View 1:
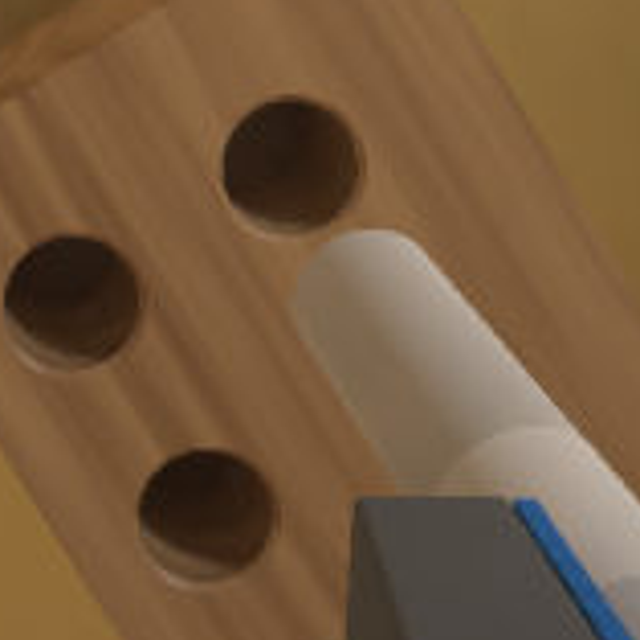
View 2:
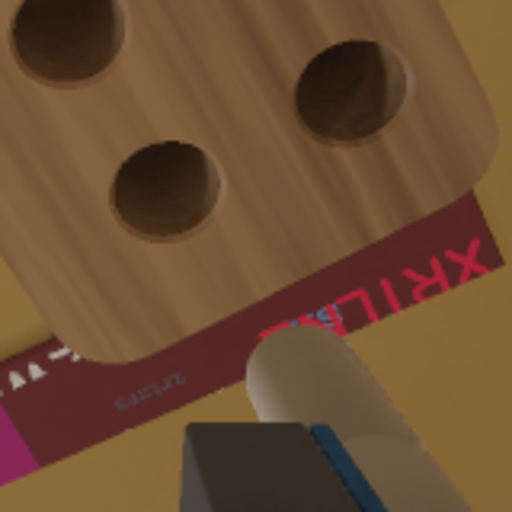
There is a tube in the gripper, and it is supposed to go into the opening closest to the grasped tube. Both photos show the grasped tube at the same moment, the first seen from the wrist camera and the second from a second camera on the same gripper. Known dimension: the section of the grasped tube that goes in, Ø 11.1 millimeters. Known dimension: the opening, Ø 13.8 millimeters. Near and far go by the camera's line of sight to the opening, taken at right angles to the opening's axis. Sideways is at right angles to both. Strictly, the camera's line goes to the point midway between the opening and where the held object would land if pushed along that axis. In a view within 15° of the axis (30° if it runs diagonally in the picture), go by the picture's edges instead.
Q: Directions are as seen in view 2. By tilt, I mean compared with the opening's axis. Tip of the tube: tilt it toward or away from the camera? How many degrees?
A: Toward, 16°
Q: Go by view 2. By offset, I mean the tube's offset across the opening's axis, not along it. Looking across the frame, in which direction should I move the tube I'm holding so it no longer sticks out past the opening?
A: To the left.
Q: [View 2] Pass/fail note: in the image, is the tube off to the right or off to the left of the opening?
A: Off to the right
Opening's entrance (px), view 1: (291, 169)
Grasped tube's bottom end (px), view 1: (358, 289)
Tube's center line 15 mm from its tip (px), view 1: (447, 409)
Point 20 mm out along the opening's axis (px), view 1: (344, 219)
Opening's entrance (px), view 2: (167, 191)
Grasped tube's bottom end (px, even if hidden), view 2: (302, 375)
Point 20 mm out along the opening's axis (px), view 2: (212, 279)
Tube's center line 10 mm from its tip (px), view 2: (328, 421)
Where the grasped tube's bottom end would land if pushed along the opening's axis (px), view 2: (197, 186)
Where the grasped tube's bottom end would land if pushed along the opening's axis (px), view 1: (254, 177)
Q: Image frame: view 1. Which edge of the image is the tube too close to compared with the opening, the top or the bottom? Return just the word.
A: bottom
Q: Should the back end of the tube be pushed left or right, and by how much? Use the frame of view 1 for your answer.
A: Left, 8°
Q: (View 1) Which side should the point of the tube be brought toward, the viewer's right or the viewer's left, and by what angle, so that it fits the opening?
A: The viewer's right, 8°
